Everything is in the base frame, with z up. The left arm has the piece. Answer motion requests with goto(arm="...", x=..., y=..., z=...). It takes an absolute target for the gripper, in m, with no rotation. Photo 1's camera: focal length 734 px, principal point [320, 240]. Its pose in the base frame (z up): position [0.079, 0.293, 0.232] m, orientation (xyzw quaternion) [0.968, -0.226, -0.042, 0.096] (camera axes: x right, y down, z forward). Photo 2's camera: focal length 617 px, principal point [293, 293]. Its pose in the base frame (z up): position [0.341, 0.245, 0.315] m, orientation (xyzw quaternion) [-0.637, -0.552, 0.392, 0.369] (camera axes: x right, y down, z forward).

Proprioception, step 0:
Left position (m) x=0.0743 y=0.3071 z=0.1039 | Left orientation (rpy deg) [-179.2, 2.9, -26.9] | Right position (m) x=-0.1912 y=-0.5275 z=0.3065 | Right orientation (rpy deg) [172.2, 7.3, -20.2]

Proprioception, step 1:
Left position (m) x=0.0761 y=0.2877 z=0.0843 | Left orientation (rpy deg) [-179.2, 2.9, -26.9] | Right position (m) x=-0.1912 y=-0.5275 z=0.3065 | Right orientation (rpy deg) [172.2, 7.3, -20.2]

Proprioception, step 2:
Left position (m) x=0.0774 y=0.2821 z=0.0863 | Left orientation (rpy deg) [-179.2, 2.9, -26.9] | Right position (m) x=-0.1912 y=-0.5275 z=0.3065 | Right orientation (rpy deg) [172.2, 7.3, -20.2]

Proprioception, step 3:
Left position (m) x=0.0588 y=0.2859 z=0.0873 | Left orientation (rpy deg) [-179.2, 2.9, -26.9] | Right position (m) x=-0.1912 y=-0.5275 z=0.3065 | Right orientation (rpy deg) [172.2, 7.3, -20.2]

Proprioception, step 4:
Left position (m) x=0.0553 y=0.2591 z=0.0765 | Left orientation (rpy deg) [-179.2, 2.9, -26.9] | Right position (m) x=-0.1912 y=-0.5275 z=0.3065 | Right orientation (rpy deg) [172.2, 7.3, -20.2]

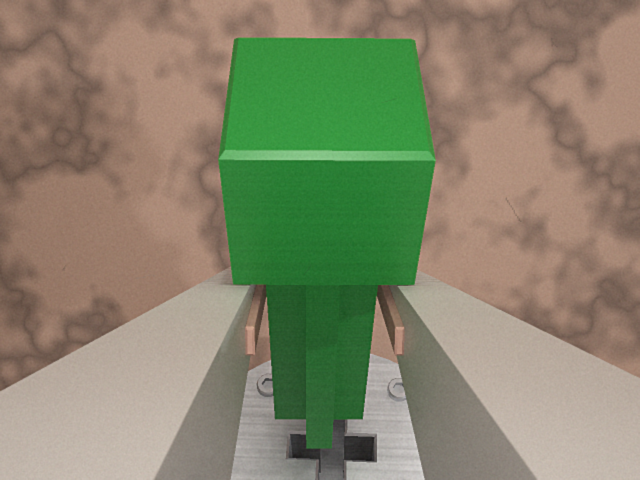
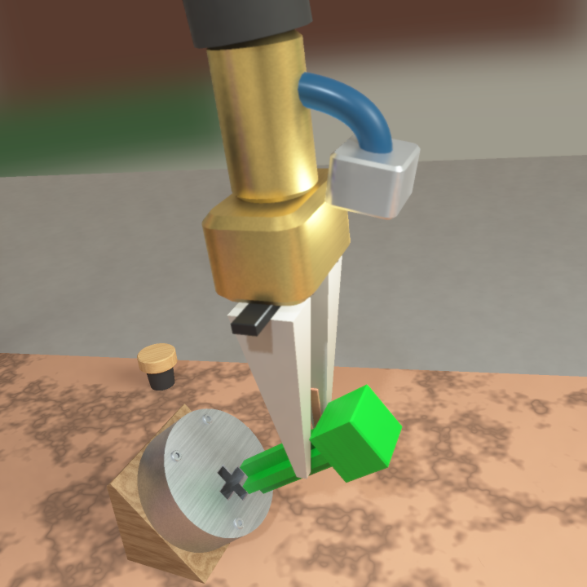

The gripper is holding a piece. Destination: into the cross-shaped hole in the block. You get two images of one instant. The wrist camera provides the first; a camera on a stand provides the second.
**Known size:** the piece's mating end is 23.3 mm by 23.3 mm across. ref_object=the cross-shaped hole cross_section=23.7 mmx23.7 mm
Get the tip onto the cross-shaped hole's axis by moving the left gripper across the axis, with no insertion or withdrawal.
goto(arm="left", x=0.0571, y=0.2546, z=0.0803)
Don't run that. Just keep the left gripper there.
goto(arm="left", x=0.0553, y=0.2591, z=0.0765)
